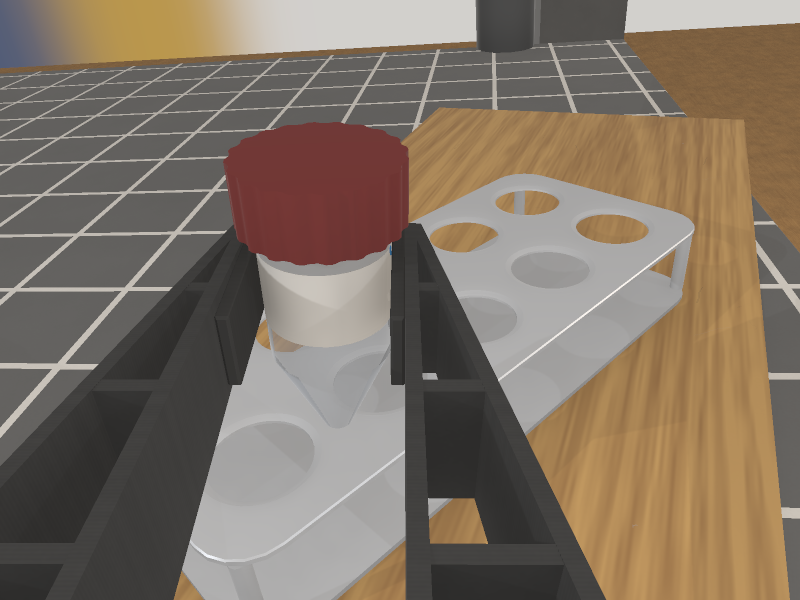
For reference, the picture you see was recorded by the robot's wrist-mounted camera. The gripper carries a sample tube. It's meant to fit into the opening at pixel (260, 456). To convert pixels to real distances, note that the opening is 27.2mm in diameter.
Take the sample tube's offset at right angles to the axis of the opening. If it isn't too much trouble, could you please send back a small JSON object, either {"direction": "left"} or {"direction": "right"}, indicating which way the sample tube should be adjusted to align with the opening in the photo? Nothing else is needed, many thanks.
{"direction": "left"}
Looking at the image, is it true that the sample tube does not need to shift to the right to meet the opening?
Yes
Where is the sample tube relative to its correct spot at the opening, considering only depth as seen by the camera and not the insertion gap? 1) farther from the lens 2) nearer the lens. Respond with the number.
2
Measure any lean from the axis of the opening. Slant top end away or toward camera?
away
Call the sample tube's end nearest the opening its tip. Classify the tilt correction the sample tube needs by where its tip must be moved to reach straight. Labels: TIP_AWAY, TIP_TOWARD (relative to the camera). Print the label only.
TIP_TOWARD
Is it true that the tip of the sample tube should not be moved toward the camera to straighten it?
No
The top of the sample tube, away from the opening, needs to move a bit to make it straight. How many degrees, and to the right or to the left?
3° to the left
